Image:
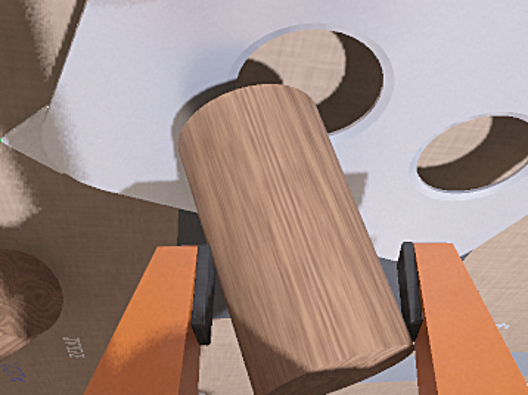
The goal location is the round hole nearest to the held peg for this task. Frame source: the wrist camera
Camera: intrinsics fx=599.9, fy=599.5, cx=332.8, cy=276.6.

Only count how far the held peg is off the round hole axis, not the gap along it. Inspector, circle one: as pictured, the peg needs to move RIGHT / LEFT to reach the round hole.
Right

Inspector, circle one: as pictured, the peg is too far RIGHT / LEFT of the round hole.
Left

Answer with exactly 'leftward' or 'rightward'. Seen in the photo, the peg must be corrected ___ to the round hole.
rightward

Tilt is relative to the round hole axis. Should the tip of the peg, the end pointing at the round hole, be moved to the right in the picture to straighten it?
Yes

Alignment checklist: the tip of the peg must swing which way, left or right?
right

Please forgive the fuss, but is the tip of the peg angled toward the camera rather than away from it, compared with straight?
Yes

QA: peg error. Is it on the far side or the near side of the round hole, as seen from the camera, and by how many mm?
Far side, 6 mm

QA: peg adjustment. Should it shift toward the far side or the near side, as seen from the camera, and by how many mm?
Near side, 6 mm

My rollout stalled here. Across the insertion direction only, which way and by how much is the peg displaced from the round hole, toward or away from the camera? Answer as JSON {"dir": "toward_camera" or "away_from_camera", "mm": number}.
{"dir": "away_from_camera", "mm": 6}
